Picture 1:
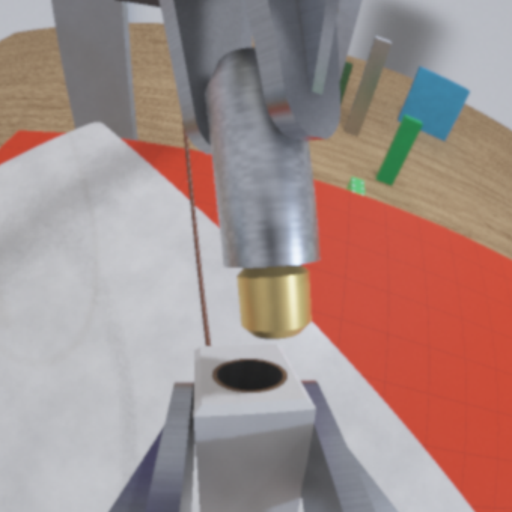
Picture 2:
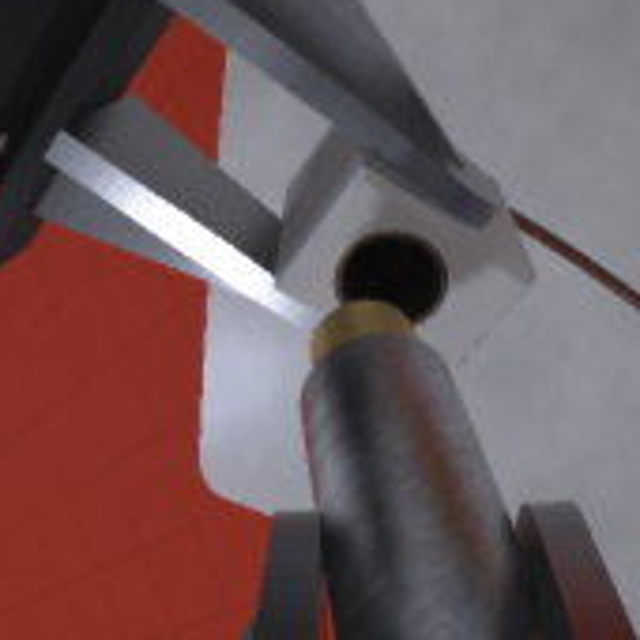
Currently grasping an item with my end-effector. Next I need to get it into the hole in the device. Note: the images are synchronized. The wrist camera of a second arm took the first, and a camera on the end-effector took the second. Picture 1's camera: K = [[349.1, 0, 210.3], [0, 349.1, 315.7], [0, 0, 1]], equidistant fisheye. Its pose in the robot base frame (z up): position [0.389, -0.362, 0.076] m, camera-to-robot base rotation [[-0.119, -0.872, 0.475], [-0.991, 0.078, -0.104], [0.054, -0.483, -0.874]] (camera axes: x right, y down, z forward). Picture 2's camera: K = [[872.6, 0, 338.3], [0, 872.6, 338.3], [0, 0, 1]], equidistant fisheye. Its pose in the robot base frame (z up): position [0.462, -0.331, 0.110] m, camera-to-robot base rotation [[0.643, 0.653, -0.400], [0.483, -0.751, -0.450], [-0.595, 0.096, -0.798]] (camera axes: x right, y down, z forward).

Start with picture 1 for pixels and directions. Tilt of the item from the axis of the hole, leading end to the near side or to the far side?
Near side
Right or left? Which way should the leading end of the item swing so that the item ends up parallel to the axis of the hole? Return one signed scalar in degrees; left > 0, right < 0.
5
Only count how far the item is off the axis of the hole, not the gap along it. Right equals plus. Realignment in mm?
-5 mm
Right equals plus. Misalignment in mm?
5 mm
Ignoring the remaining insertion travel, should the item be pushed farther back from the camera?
Yes.
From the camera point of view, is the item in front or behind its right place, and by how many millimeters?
In front, 1 mm
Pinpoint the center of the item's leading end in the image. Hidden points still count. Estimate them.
(276,332)
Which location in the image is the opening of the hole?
(249,374)
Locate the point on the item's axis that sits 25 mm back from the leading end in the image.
(266,205)
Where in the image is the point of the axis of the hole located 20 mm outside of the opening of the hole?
(251,282)
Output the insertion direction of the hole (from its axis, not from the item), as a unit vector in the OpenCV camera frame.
[0.02, 0.95, 0.30]
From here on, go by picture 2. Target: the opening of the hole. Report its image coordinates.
(391,282)
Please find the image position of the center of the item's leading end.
(361,338)
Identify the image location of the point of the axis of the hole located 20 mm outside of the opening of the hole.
(399,361)
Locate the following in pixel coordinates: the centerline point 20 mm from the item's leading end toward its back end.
(386,430)
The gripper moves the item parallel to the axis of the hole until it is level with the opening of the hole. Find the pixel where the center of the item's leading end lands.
(359,300)
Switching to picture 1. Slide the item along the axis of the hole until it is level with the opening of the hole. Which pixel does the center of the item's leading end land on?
(274,377)
